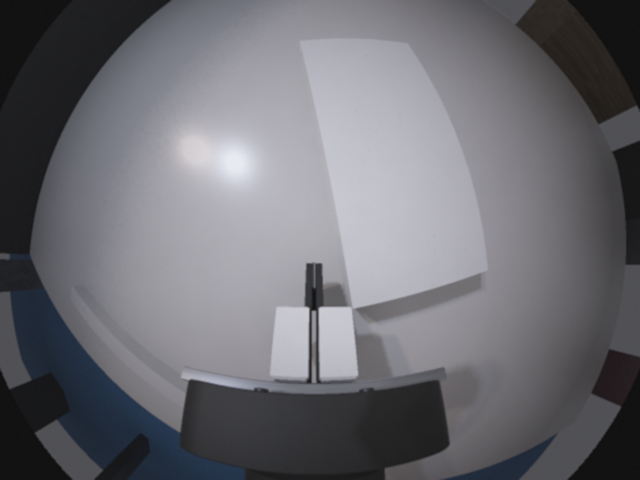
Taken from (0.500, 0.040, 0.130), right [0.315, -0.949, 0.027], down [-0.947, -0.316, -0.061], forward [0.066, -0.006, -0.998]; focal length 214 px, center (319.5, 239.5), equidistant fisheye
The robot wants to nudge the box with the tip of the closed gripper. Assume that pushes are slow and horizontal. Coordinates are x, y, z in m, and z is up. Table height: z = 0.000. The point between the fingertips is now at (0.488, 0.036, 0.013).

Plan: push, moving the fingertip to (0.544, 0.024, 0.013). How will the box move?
It slides, and turns counterclockwise by about 10° (seen from above).
